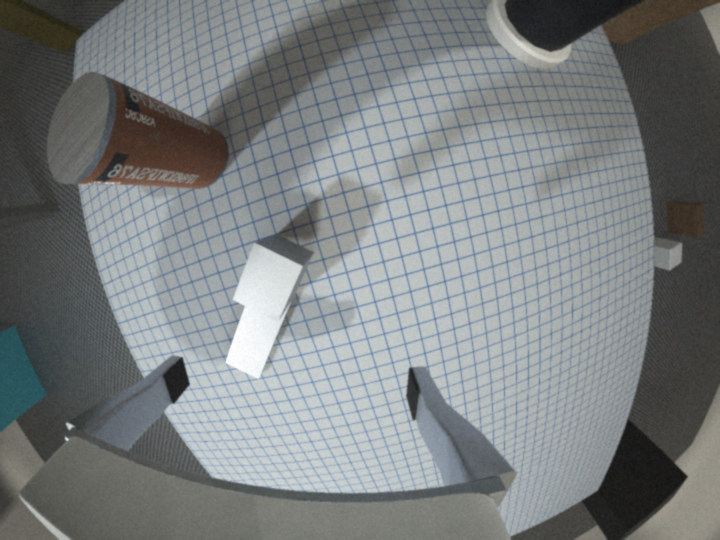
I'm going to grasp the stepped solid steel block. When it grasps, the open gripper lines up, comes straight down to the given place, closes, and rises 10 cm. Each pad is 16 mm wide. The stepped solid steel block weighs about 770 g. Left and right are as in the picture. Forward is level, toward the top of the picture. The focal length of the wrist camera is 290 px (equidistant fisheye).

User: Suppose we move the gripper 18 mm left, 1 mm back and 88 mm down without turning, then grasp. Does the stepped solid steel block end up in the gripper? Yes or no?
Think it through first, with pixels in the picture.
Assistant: Open fingertips: (223, 310) and (360, 313)
Their height above the table: 29 mm
Way in: clear.
The fingers overlap it by 25 mm from their tips.
They meet a corner or a slope.
That's too steep for friction to hold.
Answer: No
